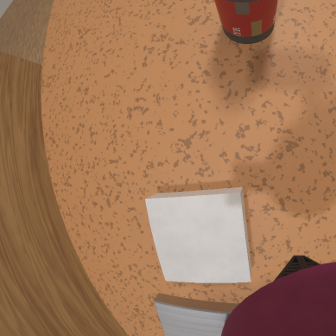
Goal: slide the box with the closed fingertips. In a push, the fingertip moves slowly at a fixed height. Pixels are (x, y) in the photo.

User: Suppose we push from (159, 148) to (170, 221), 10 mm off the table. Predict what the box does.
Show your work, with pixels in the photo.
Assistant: In the photo, it goes mostly down.
The center of mass is at (200, 238).
The push's line passes left of the center of mass.
Pushing down, left of the center of mass, turns it counterclockwise.
Answer: It slides, and turns counterclockwise by about 20° (seen from above).
